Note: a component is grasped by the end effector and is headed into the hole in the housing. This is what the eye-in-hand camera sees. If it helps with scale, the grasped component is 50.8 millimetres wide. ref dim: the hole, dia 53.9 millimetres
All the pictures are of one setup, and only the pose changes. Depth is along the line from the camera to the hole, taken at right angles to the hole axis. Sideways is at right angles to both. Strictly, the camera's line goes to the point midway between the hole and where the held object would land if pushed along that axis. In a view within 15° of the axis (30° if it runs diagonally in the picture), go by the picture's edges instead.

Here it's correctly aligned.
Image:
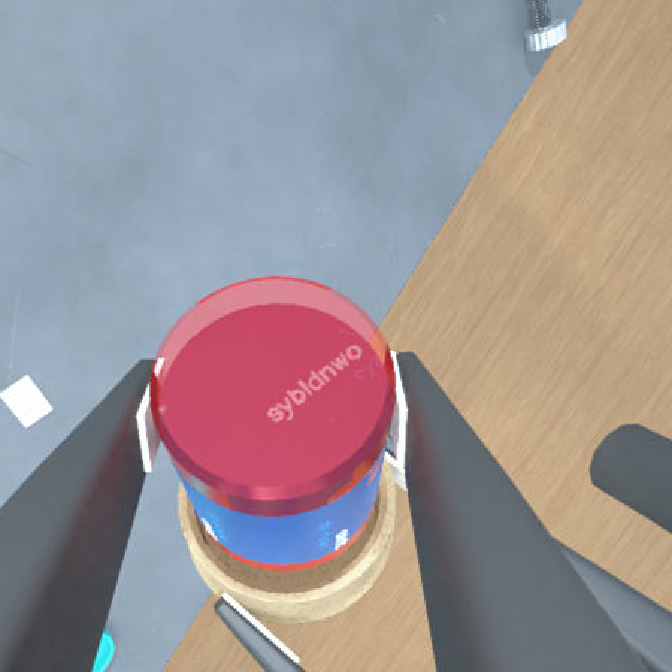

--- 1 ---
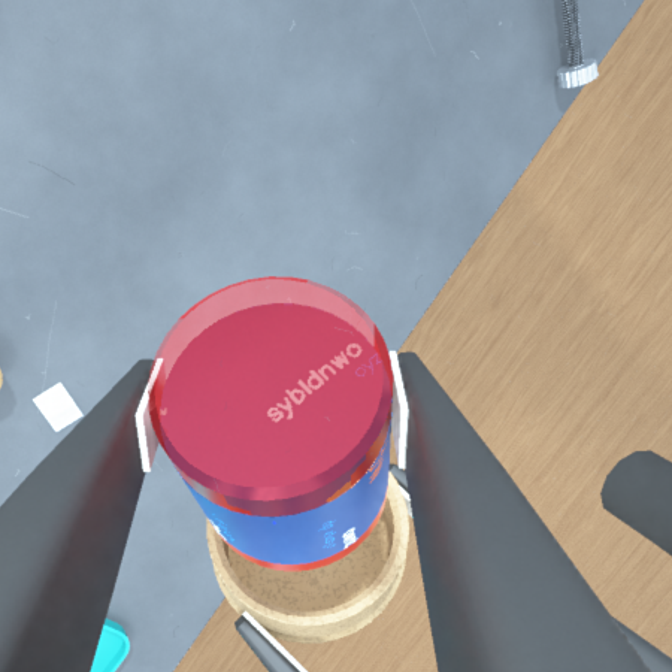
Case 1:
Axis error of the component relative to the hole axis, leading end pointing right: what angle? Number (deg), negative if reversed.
3.3

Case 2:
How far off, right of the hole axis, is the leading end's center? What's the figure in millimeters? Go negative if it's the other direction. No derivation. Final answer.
-2.5
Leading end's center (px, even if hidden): (295, 482)
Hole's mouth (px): (306, 523)
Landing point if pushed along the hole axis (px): (298, 515)
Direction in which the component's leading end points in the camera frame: [0.15, 0.33, 0.93]

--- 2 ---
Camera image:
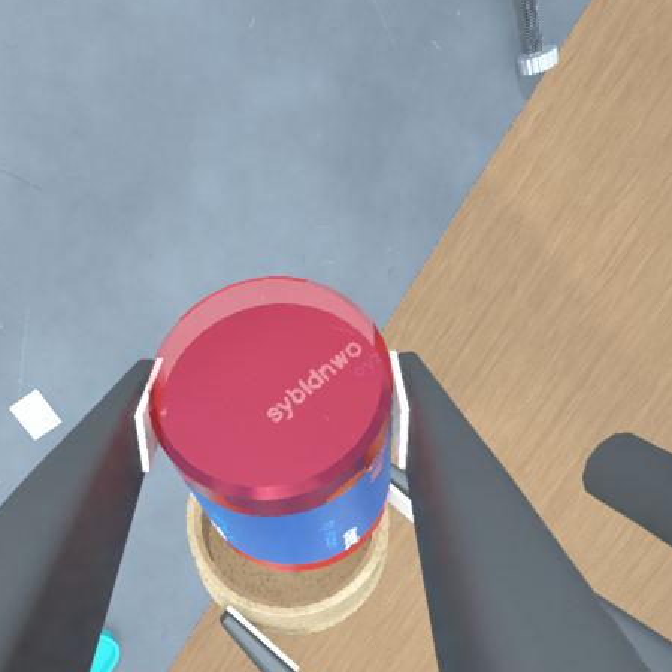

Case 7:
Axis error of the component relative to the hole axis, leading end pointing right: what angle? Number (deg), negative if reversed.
3.9

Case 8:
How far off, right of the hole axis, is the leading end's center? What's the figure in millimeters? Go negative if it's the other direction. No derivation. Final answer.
4.0

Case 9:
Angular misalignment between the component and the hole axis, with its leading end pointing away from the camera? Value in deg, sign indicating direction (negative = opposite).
-0.5
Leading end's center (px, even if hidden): (296, 483)
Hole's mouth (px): (286, 514)
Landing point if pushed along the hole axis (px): (299, 513)
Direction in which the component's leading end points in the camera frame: [0.16, 0.33, 0.93]

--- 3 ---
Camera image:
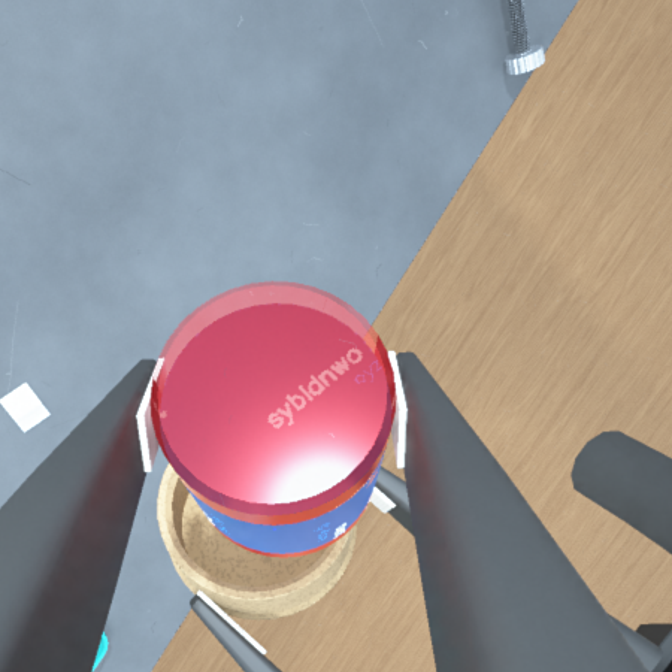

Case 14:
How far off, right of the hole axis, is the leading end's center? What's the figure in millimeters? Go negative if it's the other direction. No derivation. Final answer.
10.3

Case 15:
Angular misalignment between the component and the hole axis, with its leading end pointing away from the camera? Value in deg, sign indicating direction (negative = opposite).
6.2
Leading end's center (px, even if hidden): (284, 468)
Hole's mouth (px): (255, 501)
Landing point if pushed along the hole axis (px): (288, 502)
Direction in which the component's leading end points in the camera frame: [0.09, 0.23, 0.97]

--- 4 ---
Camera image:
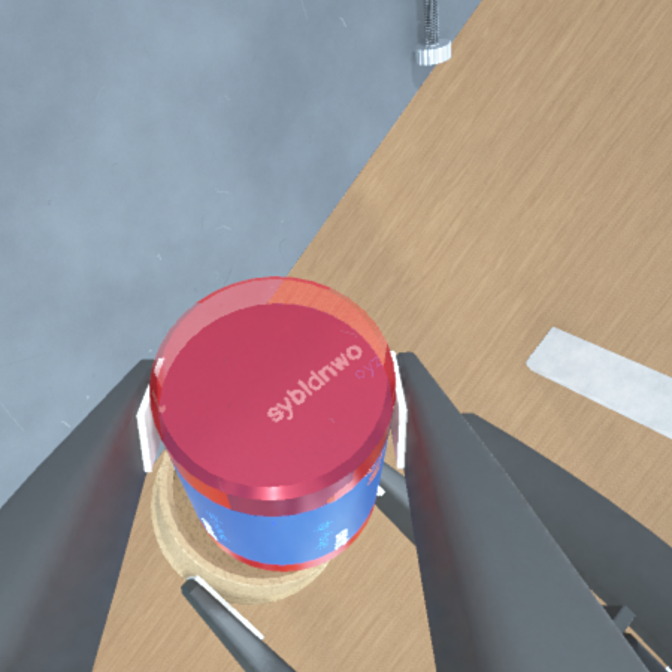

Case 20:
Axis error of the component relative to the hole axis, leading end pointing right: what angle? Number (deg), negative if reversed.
12.6

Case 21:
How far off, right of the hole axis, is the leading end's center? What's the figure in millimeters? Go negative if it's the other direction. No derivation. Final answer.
5.7
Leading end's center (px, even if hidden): (284, 483)
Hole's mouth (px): (259, 486)
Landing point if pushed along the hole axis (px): (267, 509)
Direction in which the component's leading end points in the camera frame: [0.09, 0.33, 0.94]

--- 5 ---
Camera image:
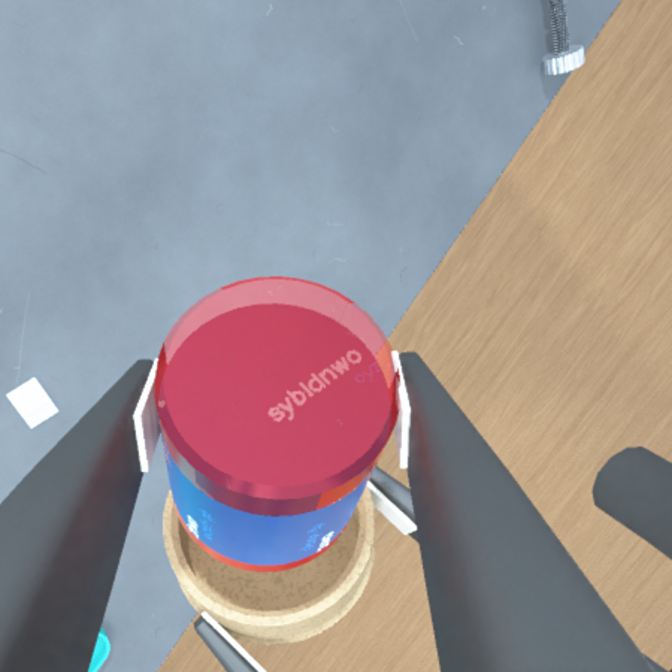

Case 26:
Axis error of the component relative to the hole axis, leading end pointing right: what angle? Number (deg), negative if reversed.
-6.5

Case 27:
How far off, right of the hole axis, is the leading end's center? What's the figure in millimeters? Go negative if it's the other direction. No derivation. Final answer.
0.9
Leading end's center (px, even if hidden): (263, 484)
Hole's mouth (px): (267, 519)
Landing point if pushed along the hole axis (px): (267, 503)
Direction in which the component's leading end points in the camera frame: [-0.03, 0.34, 0.94]

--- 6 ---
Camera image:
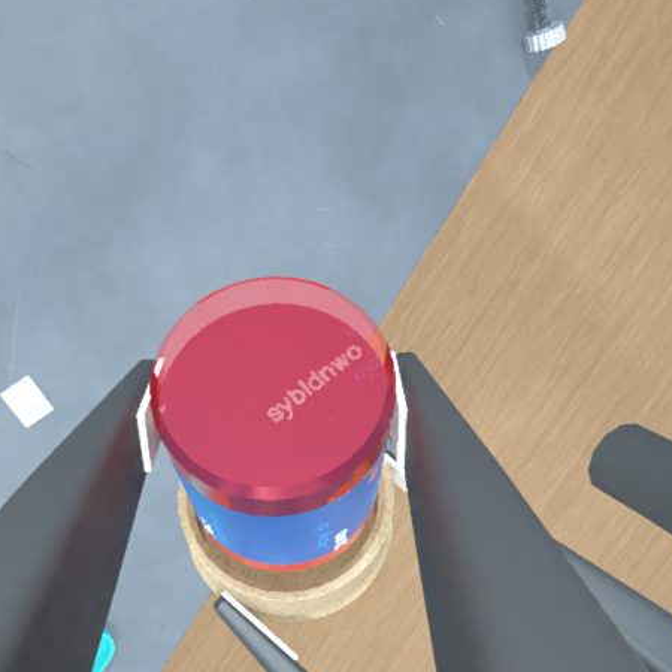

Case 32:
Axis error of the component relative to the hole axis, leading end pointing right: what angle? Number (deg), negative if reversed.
-0.2

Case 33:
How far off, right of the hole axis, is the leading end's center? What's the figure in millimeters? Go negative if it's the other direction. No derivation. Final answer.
0.1

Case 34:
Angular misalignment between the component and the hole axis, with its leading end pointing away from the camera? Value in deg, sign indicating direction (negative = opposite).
0.0
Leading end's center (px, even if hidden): (283, 483)
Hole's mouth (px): (284, 493)
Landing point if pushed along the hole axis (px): (285, 496)
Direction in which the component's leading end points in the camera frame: [0.08, 0.33, 0.94]

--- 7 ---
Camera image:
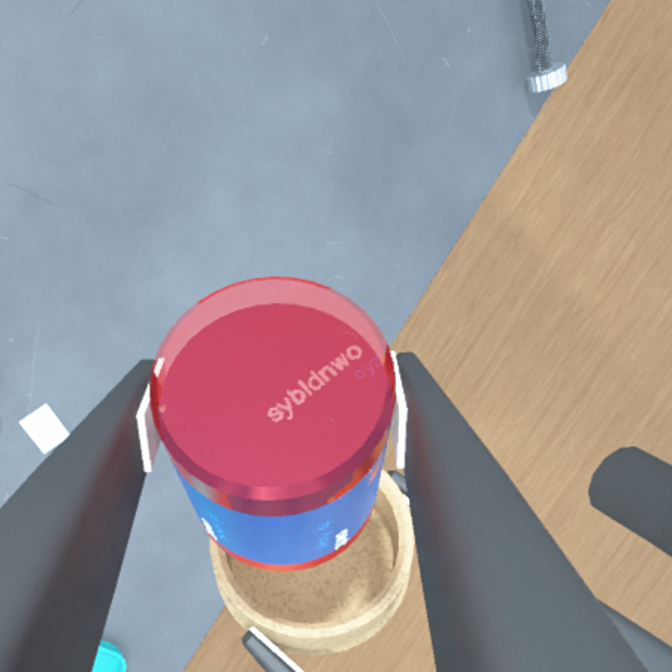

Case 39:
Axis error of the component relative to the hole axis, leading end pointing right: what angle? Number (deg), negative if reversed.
0.3

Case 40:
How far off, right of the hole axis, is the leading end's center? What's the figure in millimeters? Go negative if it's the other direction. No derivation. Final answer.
-6.6

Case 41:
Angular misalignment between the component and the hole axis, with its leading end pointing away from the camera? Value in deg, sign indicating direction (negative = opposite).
0.7
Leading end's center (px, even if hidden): (284, 483)
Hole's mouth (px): (310, 535)
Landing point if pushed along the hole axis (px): (287, 516)
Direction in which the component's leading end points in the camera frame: [0.09, 0.33, 0.94]
